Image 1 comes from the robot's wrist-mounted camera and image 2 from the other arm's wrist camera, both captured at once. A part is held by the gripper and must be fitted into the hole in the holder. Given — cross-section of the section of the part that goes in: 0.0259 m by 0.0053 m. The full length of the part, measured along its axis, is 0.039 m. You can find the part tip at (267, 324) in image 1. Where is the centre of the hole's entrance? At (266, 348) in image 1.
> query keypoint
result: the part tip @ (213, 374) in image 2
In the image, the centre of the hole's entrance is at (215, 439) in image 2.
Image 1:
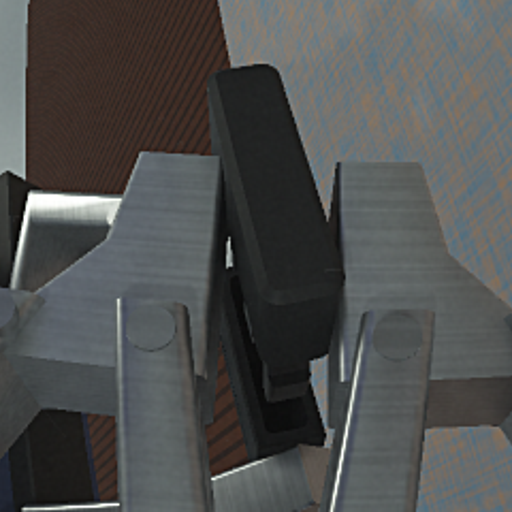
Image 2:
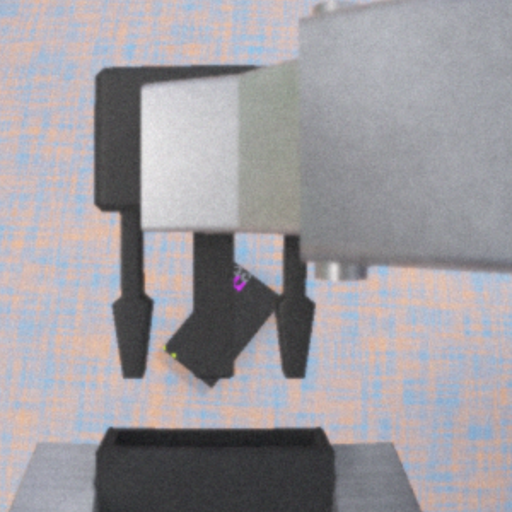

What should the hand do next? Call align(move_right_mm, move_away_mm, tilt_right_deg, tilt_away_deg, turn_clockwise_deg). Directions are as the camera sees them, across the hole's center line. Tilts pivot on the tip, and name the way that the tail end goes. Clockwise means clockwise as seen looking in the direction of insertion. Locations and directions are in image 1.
align(0.0, -0.2, 0, 0, 0)

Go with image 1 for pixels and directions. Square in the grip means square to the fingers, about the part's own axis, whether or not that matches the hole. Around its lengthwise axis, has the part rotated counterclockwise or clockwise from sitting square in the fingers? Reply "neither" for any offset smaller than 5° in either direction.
Counterclockwise
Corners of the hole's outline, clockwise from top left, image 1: (227, 276), (266, 269), (310, 425), (267, 434)
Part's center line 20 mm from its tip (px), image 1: (268, 257)
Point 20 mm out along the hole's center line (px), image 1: (268, 291)
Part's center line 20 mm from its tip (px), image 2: (213, 220)
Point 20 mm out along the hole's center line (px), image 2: (215, 290)
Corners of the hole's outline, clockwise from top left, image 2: (118, 430), (311, 430), (318, 445), (111, 445)
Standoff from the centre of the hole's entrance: 0.0089 m
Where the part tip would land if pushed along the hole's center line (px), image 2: (213, 439)
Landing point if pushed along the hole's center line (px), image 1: (266, 347)
